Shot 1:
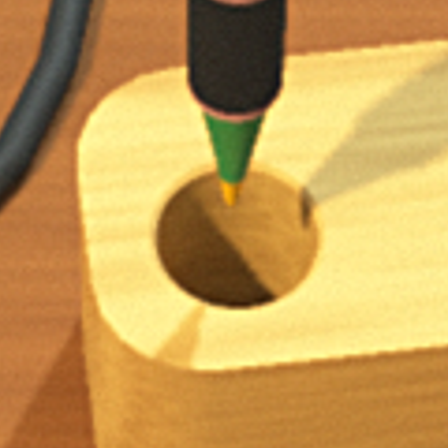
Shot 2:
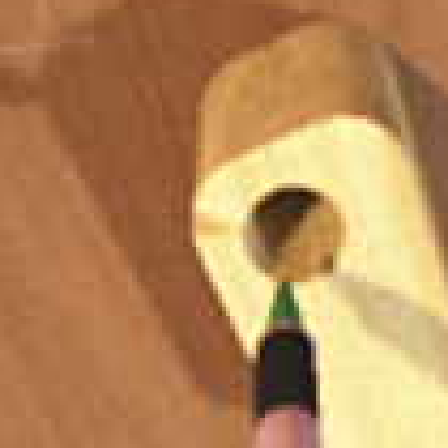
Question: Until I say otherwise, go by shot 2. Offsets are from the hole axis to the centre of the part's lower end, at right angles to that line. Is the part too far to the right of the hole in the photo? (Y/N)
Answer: N

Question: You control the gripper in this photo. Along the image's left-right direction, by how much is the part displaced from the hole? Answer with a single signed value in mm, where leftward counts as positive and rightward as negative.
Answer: +1.8 mm

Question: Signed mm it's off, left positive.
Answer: 1.8 mm
